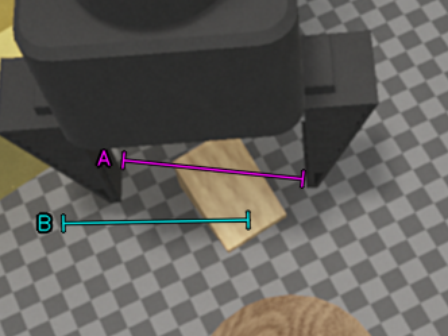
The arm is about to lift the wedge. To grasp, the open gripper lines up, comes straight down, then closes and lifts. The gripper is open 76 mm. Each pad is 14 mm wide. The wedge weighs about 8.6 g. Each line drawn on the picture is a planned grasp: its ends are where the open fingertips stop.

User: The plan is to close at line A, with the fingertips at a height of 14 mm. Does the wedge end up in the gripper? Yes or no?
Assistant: No
